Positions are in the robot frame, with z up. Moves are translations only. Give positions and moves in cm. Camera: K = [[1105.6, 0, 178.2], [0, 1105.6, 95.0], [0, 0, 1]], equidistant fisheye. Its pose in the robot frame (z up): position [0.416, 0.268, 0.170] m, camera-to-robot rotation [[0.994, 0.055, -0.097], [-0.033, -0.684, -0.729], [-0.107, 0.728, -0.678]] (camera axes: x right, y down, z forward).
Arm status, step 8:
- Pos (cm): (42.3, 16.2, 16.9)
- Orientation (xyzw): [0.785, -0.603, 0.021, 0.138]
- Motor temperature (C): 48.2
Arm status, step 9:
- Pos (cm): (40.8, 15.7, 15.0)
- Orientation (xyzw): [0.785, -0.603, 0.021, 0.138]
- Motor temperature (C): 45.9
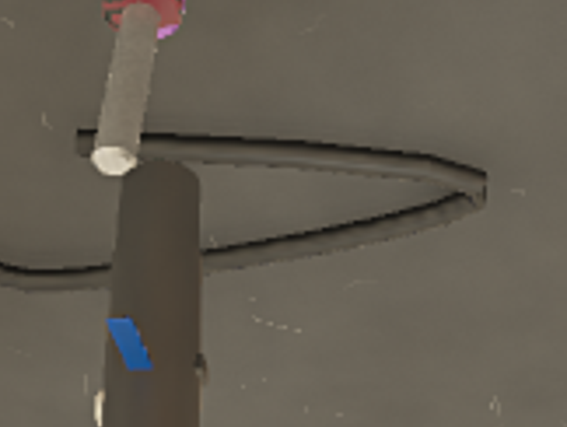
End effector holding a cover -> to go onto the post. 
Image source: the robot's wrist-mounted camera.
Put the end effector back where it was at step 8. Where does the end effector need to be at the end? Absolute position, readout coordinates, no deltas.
(42.3, 16.2, 16.9)

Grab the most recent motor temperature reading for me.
45.9 C
